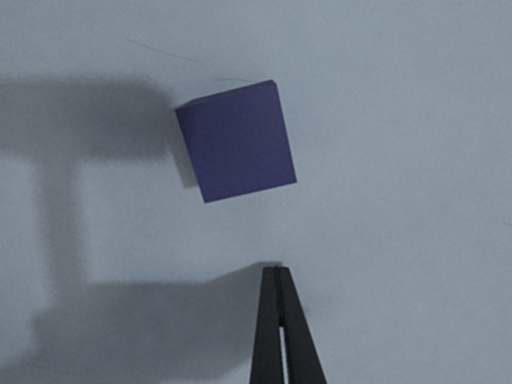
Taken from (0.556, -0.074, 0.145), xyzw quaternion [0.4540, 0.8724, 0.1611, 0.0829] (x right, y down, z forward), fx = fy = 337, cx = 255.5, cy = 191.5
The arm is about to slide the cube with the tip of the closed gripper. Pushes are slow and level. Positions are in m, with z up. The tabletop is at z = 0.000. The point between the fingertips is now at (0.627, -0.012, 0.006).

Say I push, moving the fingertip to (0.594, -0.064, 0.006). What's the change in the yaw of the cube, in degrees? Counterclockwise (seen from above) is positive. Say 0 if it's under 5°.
-21

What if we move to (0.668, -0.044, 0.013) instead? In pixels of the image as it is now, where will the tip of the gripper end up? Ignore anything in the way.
(171, 305)
